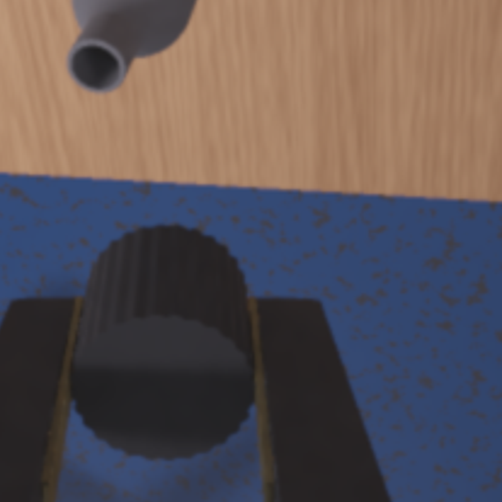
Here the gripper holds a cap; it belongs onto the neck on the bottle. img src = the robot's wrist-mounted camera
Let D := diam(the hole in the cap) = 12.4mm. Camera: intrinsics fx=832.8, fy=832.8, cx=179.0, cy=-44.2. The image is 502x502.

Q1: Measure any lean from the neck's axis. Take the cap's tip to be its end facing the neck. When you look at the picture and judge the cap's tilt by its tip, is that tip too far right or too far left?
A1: The tip is too far left.
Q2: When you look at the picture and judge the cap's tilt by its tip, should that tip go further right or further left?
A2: The tip should go further right.
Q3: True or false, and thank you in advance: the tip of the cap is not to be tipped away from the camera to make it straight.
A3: True
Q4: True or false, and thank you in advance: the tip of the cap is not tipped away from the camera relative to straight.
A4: False
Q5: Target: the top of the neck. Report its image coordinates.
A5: (95, 67)
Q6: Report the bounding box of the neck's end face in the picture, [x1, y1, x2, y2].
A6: [65, 40, 125, 94]
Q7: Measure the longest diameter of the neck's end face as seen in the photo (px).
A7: 62 px
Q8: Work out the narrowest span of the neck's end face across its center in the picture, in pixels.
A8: 51 px
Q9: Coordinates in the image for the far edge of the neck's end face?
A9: (87, 91)
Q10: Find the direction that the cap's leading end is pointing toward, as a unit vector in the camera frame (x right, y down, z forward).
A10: [0.02, -0.32, 0.95]
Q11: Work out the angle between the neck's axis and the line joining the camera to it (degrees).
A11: 35°
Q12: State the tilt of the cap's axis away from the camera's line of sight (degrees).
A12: 40°
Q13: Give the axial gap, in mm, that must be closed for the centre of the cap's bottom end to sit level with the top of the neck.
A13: 45 mm
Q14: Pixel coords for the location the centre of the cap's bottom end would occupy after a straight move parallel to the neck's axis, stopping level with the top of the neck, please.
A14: (222, 82)
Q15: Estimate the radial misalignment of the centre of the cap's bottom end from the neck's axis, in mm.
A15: 21 mm
